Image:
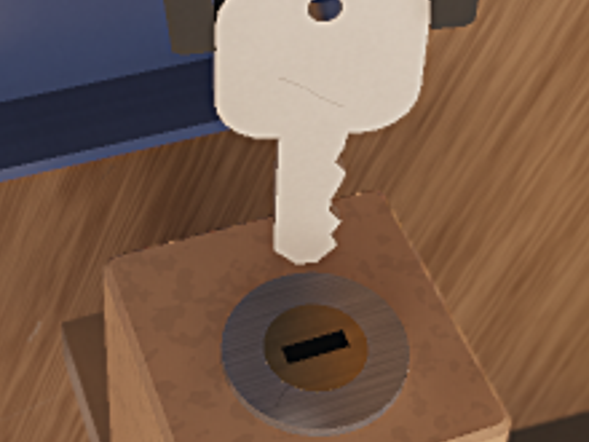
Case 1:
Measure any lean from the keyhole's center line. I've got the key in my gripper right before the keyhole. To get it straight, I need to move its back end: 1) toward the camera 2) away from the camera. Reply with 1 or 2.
1

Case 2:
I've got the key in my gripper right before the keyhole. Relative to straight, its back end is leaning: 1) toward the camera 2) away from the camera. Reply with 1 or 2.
2

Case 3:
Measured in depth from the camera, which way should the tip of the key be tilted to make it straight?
Away from the camera

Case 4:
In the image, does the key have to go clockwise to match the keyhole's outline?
No.

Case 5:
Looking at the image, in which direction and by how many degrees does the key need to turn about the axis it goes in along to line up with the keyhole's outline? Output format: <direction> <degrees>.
counterclockwise 13

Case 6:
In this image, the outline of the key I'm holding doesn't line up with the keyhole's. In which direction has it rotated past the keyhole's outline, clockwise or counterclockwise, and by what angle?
Clockwise, 13°.

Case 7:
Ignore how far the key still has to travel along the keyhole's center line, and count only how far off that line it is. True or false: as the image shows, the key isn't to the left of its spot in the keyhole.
False
